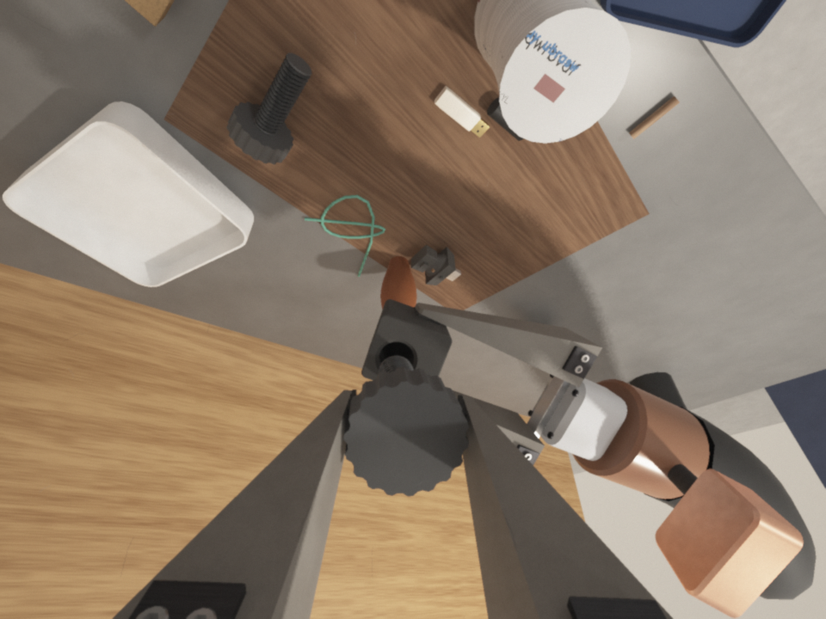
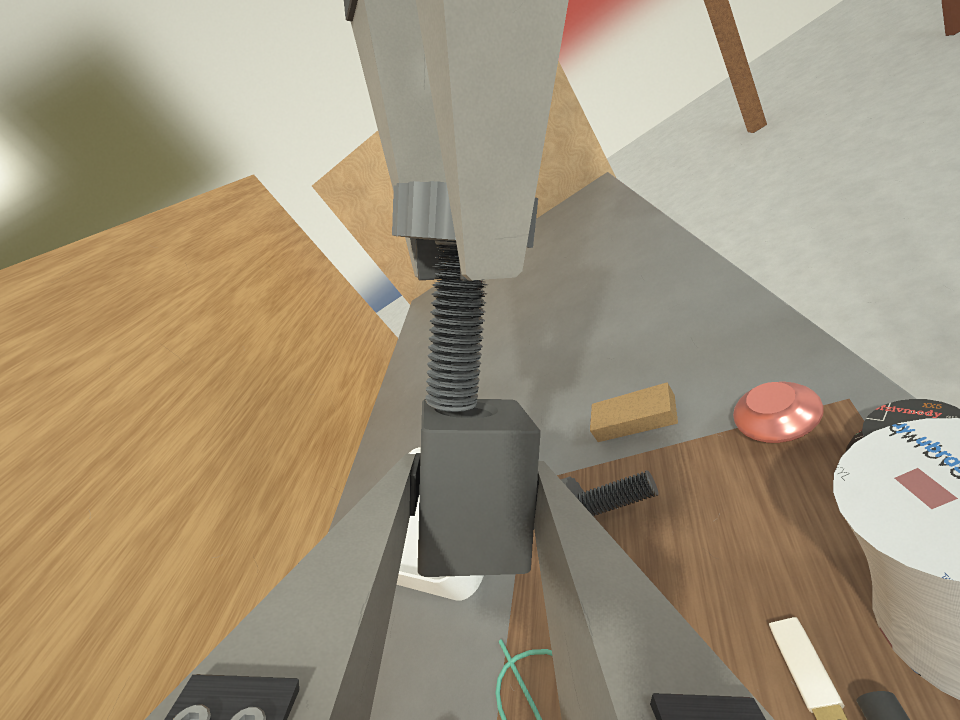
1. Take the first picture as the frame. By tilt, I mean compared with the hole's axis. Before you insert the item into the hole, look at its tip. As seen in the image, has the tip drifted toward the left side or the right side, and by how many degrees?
The left side, 5 degrees

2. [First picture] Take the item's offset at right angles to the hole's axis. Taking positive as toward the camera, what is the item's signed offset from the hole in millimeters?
-6.1 mm
